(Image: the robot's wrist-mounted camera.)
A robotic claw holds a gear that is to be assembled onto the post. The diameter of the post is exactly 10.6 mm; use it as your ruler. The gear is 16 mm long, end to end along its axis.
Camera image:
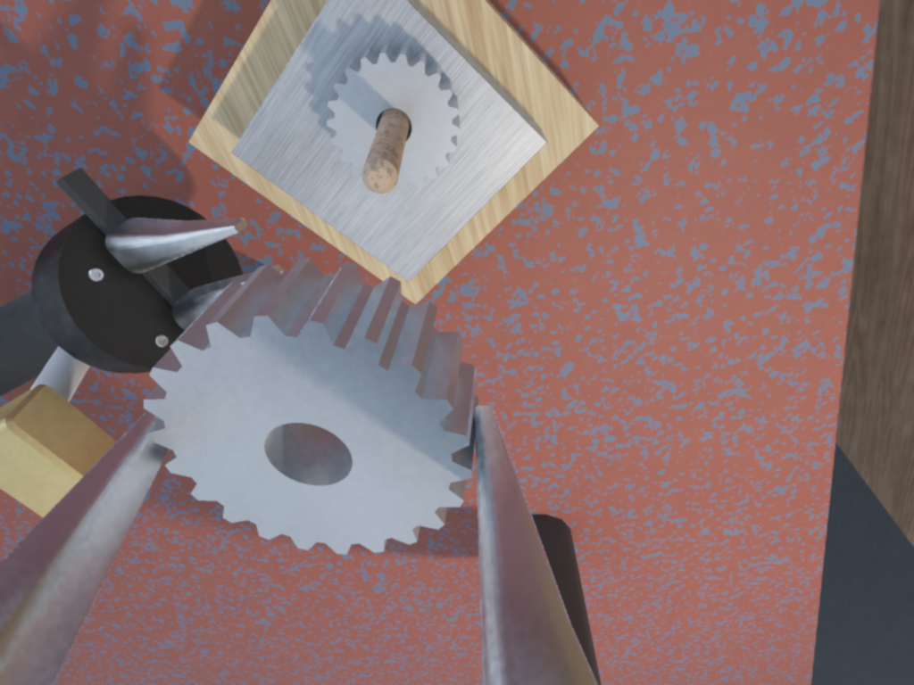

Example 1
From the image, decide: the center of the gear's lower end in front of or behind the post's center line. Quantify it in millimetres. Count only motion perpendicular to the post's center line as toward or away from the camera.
behind, 3.9 mm

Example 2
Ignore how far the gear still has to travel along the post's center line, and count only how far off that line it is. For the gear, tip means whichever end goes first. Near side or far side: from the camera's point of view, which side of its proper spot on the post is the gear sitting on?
Far side

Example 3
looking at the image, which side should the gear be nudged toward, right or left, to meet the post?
left

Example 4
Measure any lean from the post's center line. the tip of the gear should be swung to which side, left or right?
left

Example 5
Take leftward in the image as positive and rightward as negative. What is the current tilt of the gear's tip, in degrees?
-7°

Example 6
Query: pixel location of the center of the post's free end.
(379, 179)

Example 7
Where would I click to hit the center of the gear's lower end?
(339, 386)

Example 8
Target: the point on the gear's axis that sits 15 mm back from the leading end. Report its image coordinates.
(311, 448)

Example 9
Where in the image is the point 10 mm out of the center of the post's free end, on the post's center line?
(375, 192)

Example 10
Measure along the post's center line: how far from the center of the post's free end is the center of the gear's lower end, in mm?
83.7 mm

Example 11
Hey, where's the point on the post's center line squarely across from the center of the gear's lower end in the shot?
(326, 365)

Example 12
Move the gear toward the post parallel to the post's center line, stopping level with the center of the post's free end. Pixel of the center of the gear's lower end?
(385, 194)
